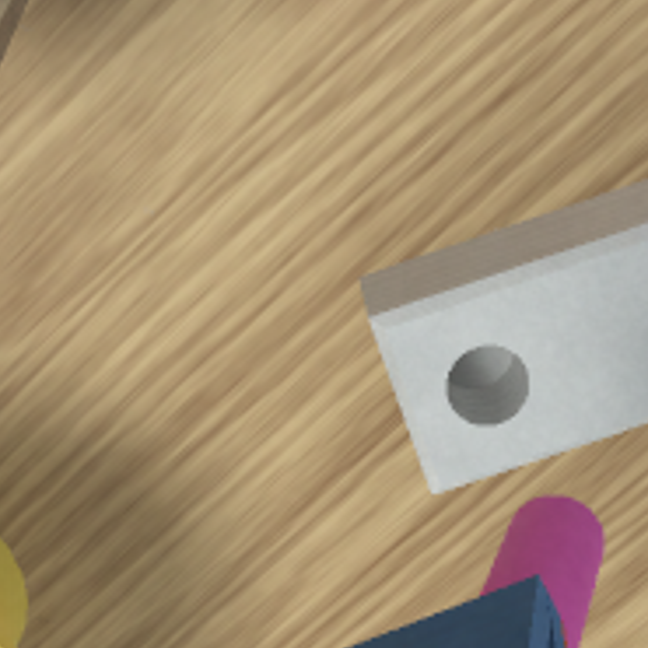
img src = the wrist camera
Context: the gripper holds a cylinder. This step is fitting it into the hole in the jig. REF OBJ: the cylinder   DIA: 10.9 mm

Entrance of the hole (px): (488, 386)
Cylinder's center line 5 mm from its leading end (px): (549, 560)
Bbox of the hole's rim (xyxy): [446, 345, 529, 426]
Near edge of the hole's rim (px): (473, 348)
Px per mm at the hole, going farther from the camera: 7.1
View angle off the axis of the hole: 23°
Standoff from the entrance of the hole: 42.1 mm
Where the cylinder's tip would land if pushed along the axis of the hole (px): (497, 396)
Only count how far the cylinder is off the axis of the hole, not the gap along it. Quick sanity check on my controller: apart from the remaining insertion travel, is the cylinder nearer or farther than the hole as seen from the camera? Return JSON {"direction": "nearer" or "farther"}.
{"direction": "farther"}
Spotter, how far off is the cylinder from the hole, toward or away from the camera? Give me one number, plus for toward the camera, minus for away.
-1.9 mm
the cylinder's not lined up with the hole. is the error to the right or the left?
to the right
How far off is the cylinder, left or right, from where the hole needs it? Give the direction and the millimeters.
0.7 mm right
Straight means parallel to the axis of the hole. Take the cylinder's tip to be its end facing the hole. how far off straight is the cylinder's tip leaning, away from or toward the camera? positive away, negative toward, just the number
+10°
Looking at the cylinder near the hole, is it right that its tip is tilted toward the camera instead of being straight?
No
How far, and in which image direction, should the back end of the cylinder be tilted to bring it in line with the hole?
16° to the right
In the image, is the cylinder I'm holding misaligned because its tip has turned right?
Yes
